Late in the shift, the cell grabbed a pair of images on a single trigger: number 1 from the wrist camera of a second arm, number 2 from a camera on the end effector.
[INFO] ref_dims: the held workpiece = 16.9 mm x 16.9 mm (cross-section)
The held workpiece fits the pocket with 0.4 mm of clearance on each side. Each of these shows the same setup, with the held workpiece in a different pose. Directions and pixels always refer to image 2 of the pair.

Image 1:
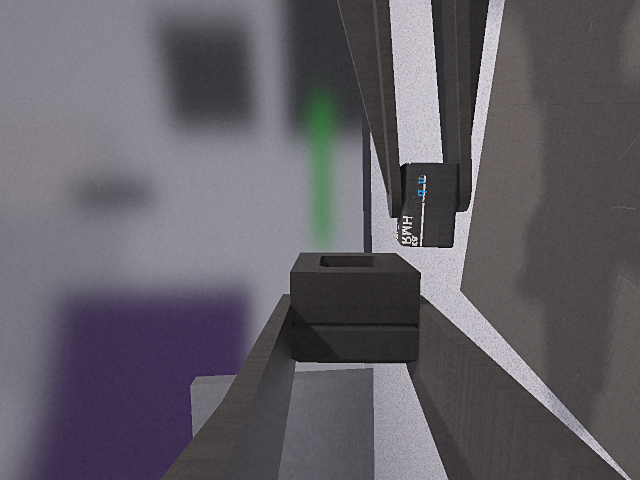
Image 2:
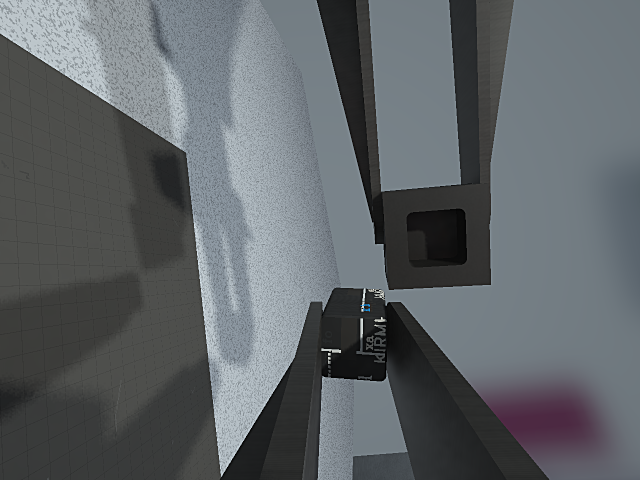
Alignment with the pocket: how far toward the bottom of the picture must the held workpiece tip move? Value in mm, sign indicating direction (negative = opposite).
-24.8
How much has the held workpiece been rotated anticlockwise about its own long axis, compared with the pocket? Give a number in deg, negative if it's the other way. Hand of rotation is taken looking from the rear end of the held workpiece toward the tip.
-5
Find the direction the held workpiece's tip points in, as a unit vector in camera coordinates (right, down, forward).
[0.15, -0.13, 0.98]

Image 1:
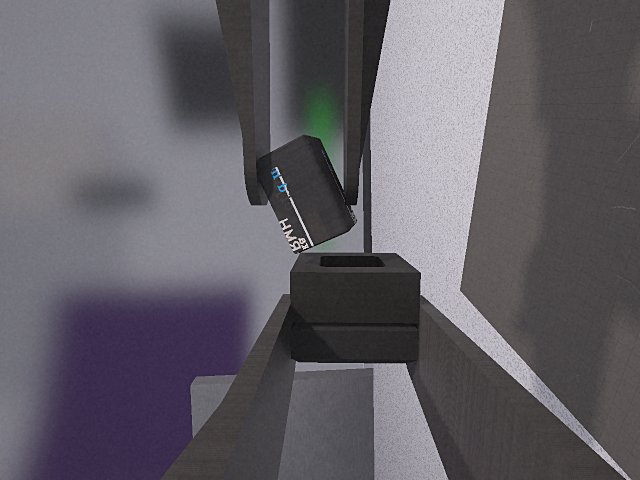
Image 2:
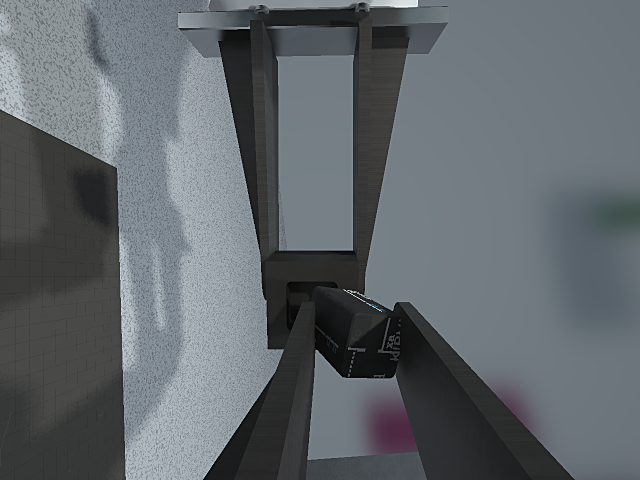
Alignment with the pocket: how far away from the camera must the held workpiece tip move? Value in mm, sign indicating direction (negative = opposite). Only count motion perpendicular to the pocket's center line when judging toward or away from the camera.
0.6
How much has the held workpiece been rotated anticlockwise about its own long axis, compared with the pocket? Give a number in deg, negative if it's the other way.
-14
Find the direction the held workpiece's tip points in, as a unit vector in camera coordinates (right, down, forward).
[-0.39, -0.13, 0.91]

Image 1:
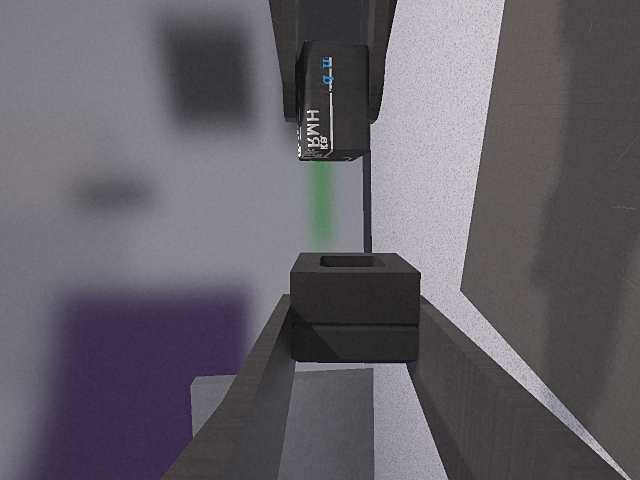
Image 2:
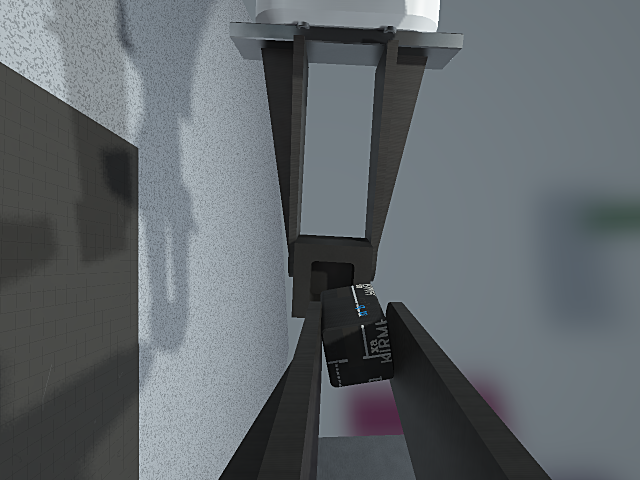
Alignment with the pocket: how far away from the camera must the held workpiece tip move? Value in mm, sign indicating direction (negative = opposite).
-0.8
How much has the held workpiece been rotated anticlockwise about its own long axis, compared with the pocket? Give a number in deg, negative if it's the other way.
13
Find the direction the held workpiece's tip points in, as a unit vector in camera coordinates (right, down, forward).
[0.00, -0.22, 0.97]

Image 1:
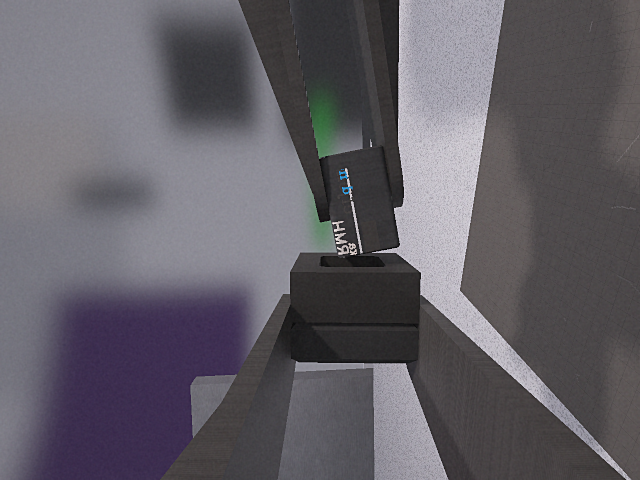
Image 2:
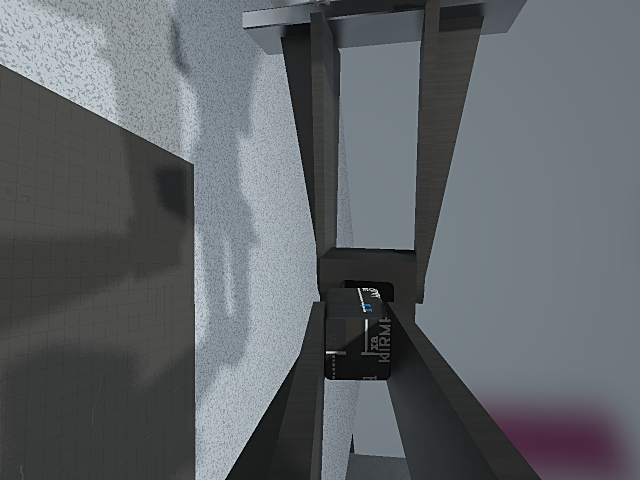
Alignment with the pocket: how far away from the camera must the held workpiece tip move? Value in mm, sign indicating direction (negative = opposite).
-2.4
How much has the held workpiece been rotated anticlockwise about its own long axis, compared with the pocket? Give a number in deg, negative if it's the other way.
0
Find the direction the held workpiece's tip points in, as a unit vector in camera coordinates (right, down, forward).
[0.03, -0.14, 0.99]
